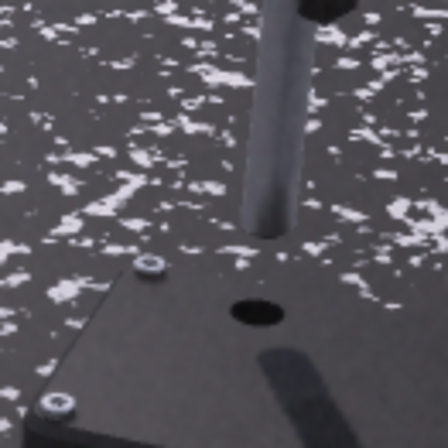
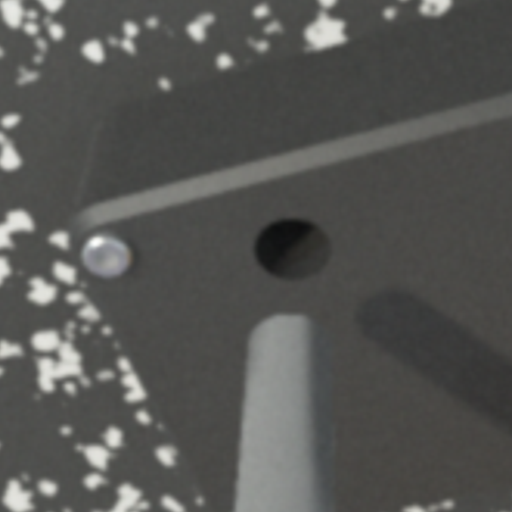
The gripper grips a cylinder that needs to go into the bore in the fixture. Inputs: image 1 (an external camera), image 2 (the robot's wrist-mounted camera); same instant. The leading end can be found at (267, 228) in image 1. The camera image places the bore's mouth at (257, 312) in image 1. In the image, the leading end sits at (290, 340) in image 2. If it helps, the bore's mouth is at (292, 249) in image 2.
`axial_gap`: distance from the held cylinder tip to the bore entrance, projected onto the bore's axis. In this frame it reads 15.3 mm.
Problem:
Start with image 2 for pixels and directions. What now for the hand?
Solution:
It's lined up and straight, so guide it straight in.
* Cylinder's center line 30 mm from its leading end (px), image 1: (286, 53)
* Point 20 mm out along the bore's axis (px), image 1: (270, 202)
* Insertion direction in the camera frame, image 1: [-0.02, 0.76, 0.65]
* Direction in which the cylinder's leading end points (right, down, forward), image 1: [-0.02, 0.77, 0.64]
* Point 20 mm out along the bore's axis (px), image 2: (289, 371)
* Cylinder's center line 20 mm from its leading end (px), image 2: (285, 490)
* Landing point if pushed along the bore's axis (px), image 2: (292, 250)
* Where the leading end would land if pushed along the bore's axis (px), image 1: (257, 313)
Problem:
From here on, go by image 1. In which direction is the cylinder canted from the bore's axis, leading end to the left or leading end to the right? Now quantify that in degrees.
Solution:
Right, 0.4 degrees
